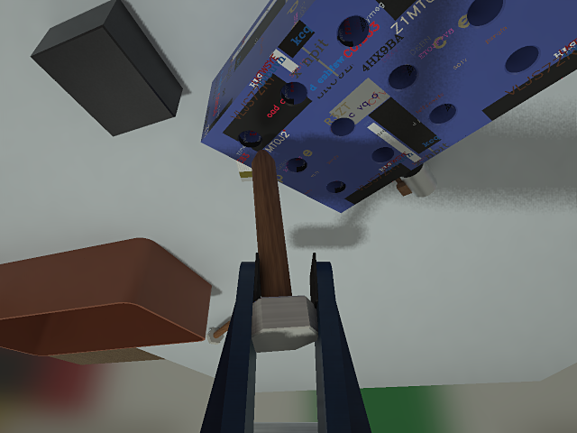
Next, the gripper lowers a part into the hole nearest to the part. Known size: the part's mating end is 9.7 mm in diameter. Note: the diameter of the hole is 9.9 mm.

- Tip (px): [262, 153]
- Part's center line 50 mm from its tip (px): [273, 260]
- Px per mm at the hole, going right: 2.3
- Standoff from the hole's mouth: 9 mm
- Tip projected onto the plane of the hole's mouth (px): [263, 138]
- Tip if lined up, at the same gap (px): [248, 155]
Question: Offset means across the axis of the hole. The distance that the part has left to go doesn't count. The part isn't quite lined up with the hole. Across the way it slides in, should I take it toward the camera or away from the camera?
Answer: away
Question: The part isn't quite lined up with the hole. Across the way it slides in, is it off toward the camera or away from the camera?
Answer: toward
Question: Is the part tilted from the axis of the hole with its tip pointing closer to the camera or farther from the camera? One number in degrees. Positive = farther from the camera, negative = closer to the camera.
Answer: 2
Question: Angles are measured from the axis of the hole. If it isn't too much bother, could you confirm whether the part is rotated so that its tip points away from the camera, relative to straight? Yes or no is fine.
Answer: Yes
